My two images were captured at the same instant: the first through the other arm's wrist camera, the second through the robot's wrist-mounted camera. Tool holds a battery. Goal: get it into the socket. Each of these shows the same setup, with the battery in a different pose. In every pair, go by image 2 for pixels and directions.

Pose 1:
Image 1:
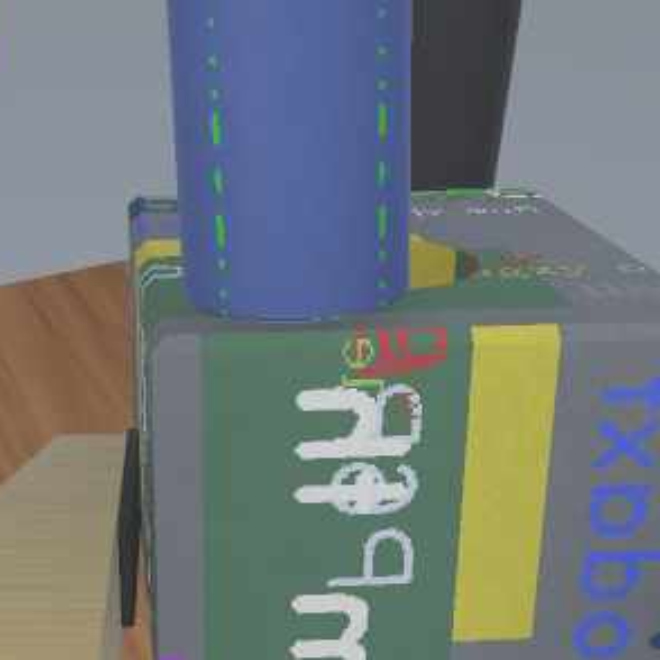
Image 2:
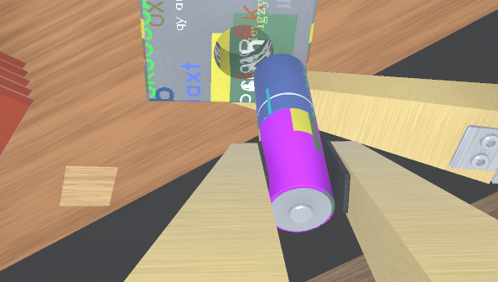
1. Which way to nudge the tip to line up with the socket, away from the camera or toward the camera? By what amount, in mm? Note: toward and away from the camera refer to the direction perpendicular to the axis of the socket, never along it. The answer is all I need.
Toward, 8.5 mm
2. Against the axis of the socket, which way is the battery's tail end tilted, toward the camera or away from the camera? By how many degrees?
Away, 2°
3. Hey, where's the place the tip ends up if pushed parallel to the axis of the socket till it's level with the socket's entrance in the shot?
(279, 75)

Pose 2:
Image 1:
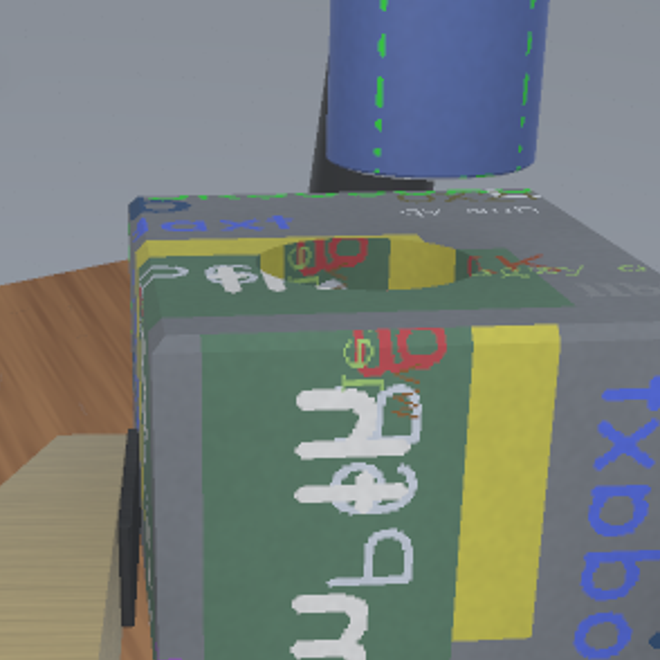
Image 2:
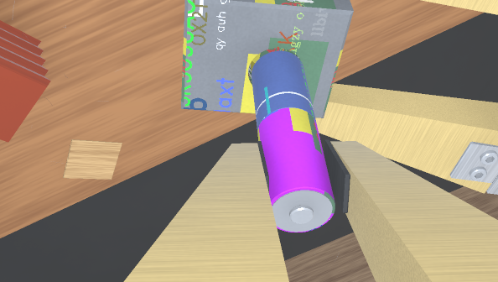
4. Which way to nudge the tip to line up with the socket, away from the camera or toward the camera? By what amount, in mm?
Away, 4.2 mm
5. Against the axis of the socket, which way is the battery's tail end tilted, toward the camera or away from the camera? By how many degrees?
0°
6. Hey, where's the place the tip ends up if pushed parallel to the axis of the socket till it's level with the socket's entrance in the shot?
(275, 59)

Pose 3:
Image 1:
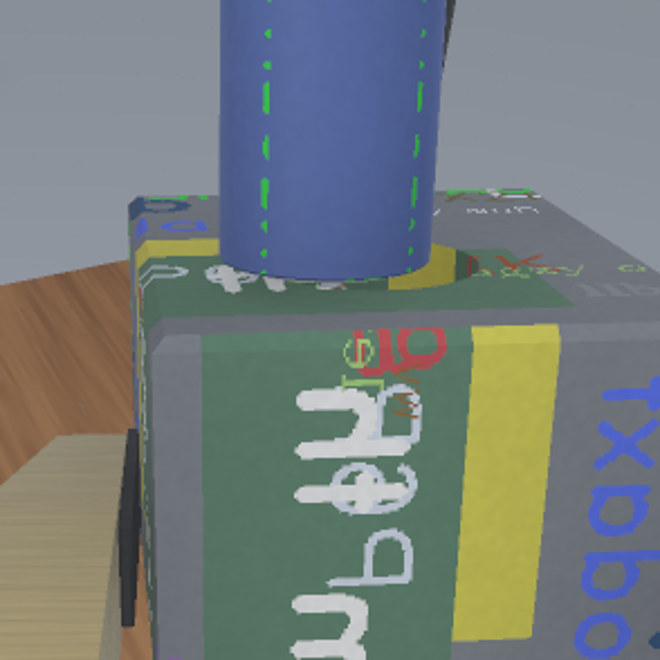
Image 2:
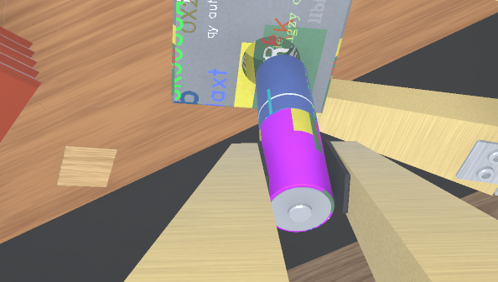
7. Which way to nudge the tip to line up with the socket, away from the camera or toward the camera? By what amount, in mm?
Toward, 4.4 mm
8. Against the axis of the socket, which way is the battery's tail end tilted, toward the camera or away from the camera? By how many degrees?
Toward, 1°
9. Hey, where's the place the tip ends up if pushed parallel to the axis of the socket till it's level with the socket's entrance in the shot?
(281, 75)

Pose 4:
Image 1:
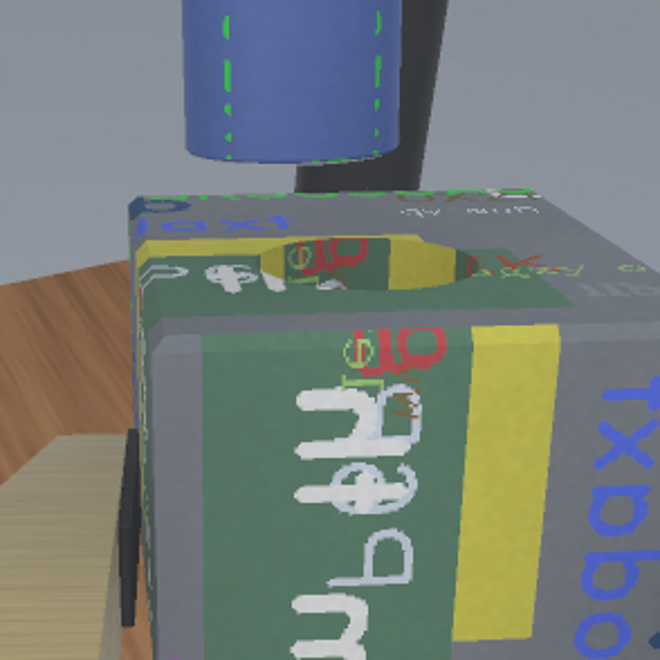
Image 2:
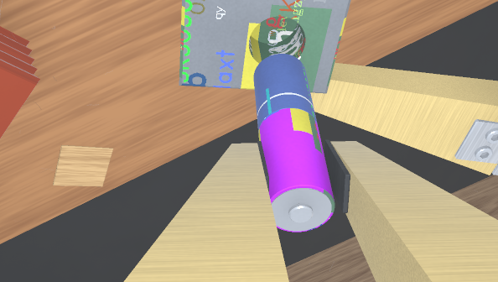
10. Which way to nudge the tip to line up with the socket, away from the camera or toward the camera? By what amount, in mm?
Toward, 5.5 mm
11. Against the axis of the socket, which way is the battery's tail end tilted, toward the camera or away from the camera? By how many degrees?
0°
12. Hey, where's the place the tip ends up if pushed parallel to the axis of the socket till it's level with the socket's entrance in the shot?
(276, 61)

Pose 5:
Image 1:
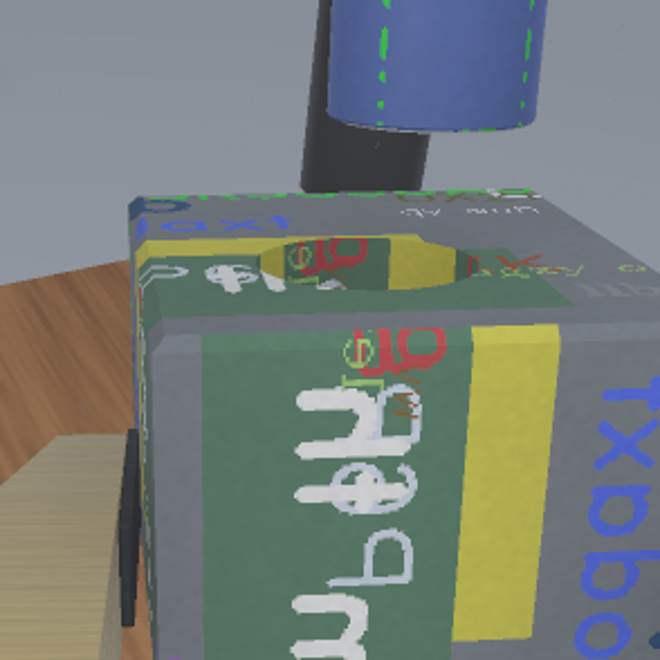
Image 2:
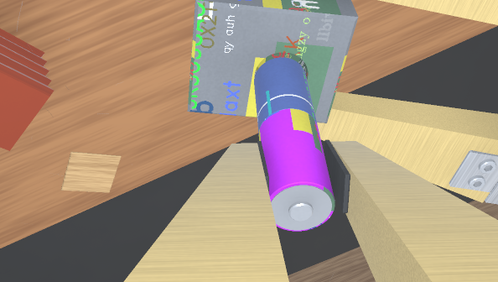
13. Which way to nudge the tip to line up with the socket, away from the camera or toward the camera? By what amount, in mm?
Away, 4.8 mm
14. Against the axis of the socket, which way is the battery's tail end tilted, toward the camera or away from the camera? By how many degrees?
Toward, 1°
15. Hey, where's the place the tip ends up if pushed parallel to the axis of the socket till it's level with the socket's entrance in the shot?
(277, 62)

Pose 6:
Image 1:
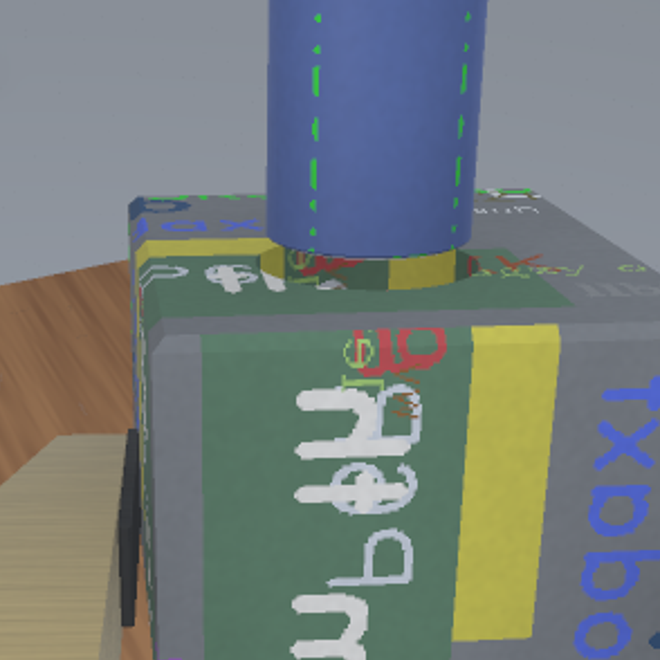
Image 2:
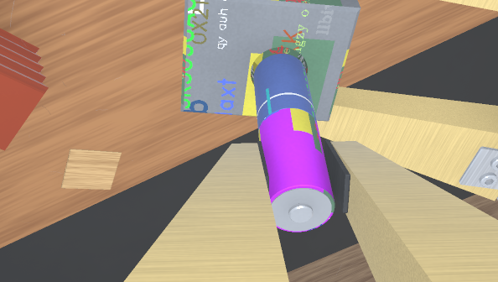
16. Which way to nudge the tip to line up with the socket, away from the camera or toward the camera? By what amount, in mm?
0.0 mm
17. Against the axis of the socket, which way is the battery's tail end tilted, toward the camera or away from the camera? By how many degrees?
0°
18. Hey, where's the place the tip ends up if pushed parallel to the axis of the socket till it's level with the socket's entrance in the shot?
(279, 72)
